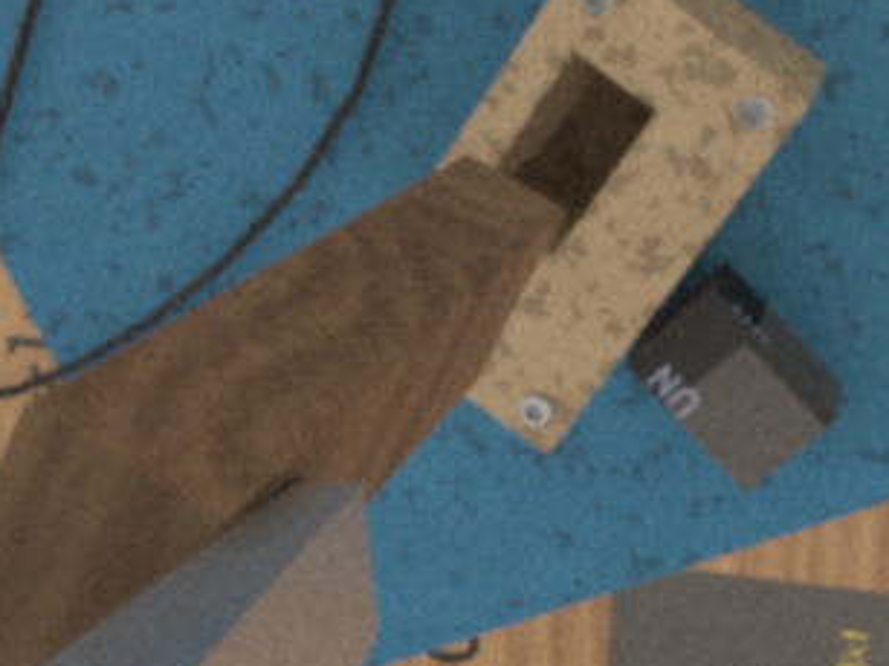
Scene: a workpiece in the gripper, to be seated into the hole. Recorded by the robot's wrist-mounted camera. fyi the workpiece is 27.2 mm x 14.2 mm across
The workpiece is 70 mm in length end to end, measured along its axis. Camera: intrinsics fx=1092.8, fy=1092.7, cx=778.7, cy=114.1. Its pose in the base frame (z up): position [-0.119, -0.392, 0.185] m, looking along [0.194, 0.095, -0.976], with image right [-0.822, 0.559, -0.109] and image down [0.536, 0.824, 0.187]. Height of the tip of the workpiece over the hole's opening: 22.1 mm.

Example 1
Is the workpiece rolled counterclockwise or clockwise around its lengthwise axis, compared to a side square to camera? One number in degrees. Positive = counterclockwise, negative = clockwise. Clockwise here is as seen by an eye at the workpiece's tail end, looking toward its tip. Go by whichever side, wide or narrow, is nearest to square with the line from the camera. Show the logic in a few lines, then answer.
Across its tip, its midline runs from (421, 243) to (519, 299)
Square to the camera, that would run from (432, 229) to (507, 313)
So it's rolled about 20° counterclockwise
=> +20
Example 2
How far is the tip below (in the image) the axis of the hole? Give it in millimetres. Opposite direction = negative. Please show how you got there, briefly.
Tip at (470, 271), hole at (561, 157)
Gap along the axis ≈ 22.1 mm
Pushed straight in, it lands at (528, 222)
Its miss has a component of 65.4 px down in the image
Scale that way ≈ 6.7 px/mm
Offset = 65.4 / 6.7 = 9.8 mm
=> +9.8
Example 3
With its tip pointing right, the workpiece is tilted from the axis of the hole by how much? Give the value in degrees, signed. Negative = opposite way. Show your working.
Tip at (470, 271)
50 mm back along its center line: (234, 472)
If it were straight, that would be at (234, 472)
The difference has a component of 0.0 px right
At about 11.58 px/mm, that's 0.0 / 11.58 = 0.0 mm
Its tail end leans asin(0.0 / 50) = 0° that way
=> 0
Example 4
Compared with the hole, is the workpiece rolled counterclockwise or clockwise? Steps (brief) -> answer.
Across its tip, its midline runs from (421, 243) to (519, 299)
Matched to the hole, that would run from (424, 238) to (515, 304)
So it's rolled about 7° counterclockwise
=> Counterclockwise
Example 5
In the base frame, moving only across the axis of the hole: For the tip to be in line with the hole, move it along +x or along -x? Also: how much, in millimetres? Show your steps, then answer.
Move right ≈ 5.3 mm, along [-0.83, 0.56, 0.00]
Move down in the image ≈ -9.8 mm, along [0.56, 0.83, 0.00]
x: 5.3 × -0.83 + -9.8 × 0.56 = -9.9 mm
=> 9.9 mm -x
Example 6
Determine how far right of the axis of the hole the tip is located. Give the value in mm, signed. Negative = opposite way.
-5.3
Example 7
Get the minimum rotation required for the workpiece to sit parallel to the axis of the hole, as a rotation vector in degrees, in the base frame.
[0, 0, 0]
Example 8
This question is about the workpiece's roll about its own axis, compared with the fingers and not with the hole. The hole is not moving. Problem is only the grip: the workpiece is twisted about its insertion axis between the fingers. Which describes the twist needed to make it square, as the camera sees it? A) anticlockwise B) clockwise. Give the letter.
A
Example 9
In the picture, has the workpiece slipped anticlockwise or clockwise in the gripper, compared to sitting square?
clockwise
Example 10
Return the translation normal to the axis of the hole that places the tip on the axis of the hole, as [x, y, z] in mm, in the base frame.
[-9.8, -5.1, 0.0]
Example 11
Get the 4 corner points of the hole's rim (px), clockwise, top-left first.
(572, 51), (655, 112), (550, 259), (470, 201)
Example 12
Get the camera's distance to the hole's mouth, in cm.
16.0 cm
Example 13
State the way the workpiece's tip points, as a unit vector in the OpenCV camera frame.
[0.11, -0.19, 0.98]
